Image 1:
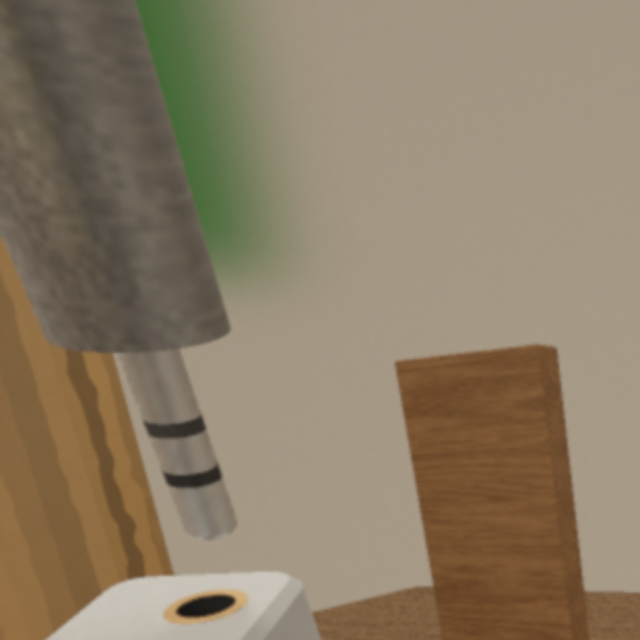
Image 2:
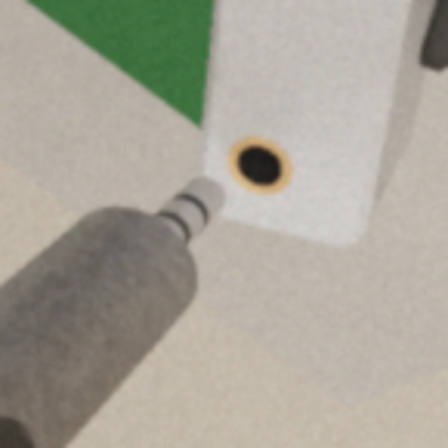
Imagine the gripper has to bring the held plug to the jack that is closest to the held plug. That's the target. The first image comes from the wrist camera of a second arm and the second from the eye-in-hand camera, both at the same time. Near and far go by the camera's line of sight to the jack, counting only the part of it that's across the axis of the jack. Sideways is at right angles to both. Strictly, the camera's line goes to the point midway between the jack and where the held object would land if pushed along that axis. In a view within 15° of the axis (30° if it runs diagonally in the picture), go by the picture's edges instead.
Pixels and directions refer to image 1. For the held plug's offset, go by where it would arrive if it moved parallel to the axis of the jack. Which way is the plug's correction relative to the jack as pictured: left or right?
Left
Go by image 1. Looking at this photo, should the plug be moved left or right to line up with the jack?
It should be moved left.
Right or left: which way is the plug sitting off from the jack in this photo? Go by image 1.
right
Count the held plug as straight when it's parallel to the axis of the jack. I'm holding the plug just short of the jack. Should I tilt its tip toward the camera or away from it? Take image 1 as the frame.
Toward the camera.
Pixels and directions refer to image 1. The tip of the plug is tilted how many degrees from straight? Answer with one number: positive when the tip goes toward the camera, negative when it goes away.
-5°
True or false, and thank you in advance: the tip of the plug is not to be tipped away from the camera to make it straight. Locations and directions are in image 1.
True
